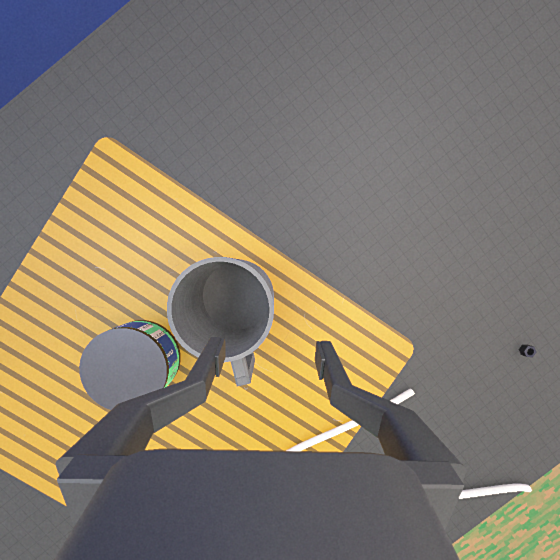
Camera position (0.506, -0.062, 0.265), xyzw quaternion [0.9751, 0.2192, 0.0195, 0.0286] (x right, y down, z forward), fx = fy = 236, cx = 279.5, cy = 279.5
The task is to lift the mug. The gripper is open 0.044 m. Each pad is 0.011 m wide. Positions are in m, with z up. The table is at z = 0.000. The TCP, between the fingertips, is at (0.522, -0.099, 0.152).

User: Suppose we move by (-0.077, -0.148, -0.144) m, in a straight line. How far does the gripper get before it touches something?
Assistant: About 0.177 m
